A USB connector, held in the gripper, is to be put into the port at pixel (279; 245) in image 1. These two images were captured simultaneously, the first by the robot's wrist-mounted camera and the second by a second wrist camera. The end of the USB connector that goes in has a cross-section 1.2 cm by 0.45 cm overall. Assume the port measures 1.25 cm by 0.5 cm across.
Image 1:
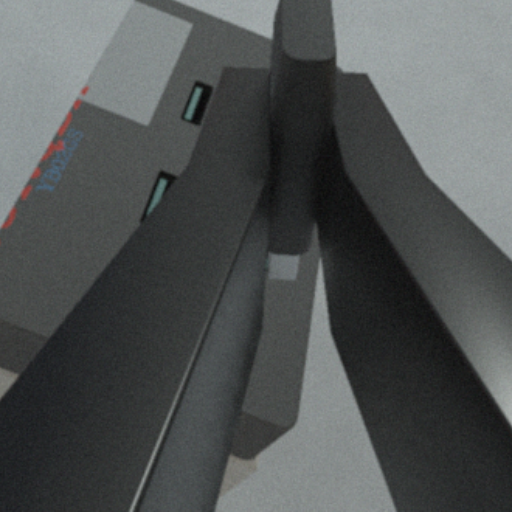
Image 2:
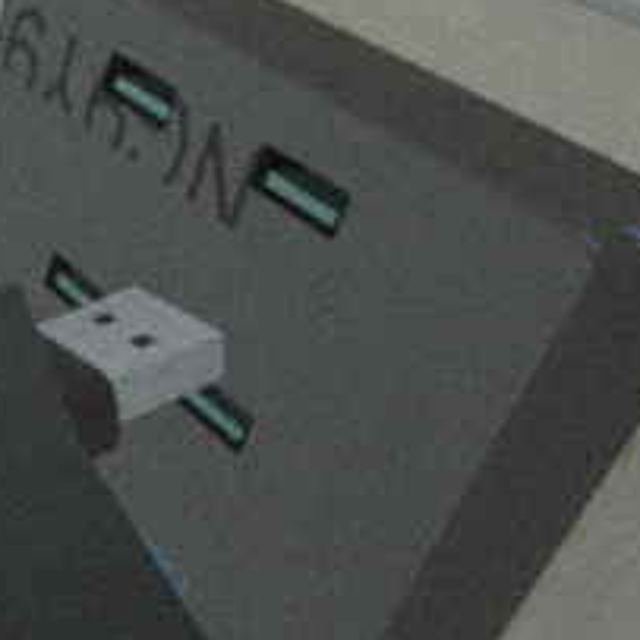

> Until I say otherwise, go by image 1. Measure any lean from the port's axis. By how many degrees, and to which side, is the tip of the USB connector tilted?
16° to the right
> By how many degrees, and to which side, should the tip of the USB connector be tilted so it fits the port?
16° to the left
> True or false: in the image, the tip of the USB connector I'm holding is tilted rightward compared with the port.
True
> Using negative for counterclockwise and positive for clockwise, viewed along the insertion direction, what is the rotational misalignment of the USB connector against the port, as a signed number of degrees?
-11°
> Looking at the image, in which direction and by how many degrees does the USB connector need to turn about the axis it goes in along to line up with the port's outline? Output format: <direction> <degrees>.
clockwise 11
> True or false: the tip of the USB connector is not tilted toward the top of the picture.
True
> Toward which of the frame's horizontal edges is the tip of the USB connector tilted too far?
Toward the bottom edge
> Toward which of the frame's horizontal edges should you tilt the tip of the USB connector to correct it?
Toward the top edge
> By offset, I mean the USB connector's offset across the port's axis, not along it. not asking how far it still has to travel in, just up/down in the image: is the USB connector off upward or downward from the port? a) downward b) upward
a
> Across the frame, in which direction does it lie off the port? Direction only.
left
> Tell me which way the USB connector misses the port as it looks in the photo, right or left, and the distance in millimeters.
Left, 8 millimeters
